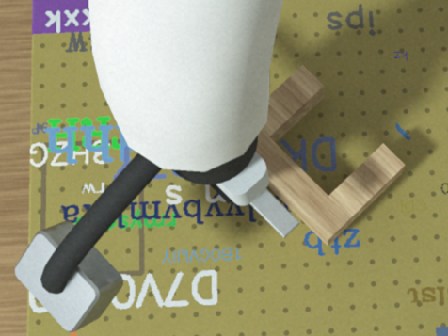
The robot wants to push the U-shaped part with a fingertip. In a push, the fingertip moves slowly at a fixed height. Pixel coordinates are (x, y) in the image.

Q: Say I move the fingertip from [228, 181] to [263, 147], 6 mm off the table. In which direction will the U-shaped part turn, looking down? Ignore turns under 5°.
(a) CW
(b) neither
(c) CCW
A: a
